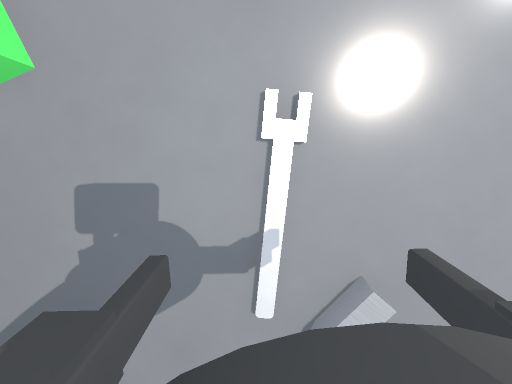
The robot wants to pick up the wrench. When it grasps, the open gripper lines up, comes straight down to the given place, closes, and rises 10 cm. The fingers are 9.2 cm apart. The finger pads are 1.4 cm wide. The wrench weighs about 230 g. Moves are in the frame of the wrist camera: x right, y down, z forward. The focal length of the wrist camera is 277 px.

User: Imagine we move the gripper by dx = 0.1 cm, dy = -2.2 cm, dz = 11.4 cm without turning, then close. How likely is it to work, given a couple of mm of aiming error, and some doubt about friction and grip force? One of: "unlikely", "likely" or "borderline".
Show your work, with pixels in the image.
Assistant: Open fingertips: (215, 203) and (330, 199)
Their height above the table: 0.3 cm
Way in: clear.
The fingers overlap it by 0.6 cm from their tips.
Width at the pads: 1.6 cm
Once gripped, the pads press on it head-on.
Weight: about 230 g
Center of mass: (276, 201), 0.1 cm horizontally from the middle of where it's gripped
The pads can hold that.
Answer: likely

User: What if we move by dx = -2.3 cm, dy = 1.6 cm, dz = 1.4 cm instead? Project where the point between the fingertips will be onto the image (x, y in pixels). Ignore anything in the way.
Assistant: (232, 295)

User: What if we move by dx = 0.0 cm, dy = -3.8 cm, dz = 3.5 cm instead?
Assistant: (279, 176)

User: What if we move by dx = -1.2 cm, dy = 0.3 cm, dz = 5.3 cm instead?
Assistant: (256, 249)

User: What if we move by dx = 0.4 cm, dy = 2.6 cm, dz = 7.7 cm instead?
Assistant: (280, 275)

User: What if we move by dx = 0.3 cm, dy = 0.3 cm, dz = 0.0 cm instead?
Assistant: (296, 275)

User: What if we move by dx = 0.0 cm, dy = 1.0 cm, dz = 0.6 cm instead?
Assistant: (285, 289)

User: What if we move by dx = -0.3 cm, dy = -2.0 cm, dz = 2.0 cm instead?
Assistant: (275, 213)

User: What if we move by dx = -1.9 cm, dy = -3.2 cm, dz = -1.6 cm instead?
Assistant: (236, 186)
